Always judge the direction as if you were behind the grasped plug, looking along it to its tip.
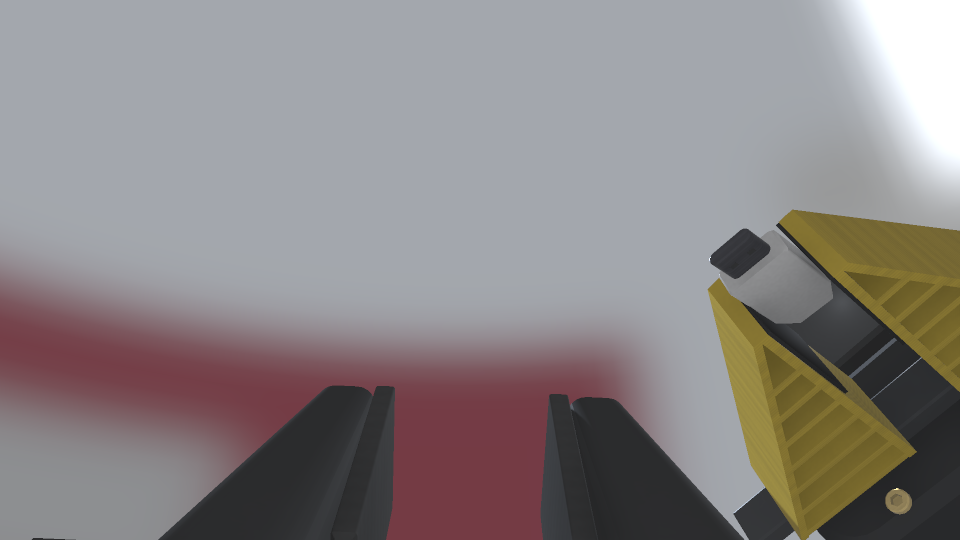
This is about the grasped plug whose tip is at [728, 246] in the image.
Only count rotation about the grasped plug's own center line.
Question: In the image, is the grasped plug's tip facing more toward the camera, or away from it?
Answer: toward

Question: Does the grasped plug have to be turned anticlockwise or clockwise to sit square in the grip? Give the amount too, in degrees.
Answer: clockwise, 6°

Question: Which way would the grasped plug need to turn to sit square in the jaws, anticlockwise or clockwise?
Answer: clockwise
